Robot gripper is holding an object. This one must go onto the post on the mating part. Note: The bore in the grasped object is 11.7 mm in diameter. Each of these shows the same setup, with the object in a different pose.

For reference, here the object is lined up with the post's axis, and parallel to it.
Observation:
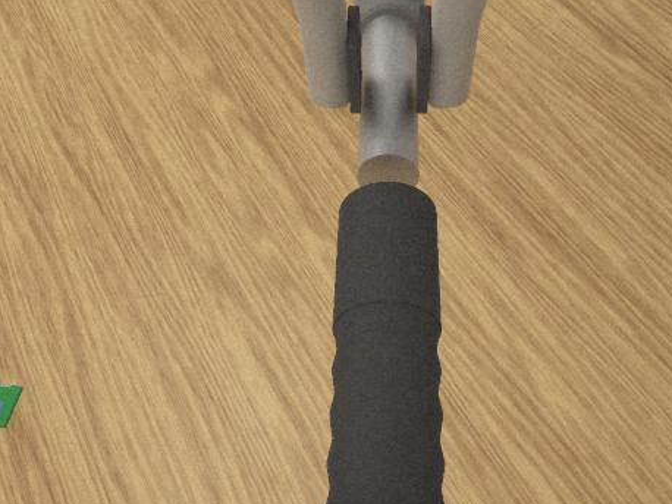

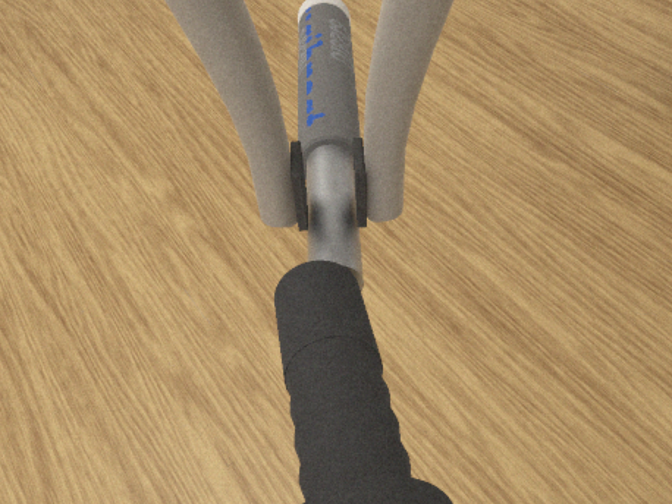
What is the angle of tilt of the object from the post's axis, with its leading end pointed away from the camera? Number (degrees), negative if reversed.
+12.2
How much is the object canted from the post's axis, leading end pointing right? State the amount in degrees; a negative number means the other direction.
-6.5
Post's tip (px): (335,285)
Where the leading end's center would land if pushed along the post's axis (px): (317,285)

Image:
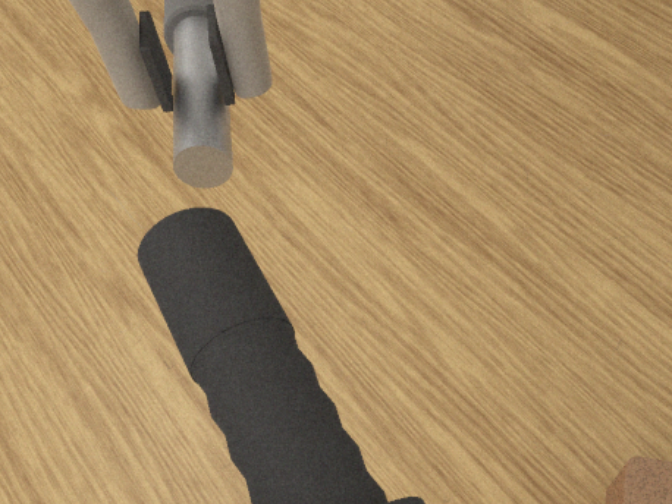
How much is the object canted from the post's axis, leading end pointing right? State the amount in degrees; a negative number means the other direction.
-20.0
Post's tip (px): (203,167)
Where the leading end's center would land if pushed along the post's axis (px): (186,143)
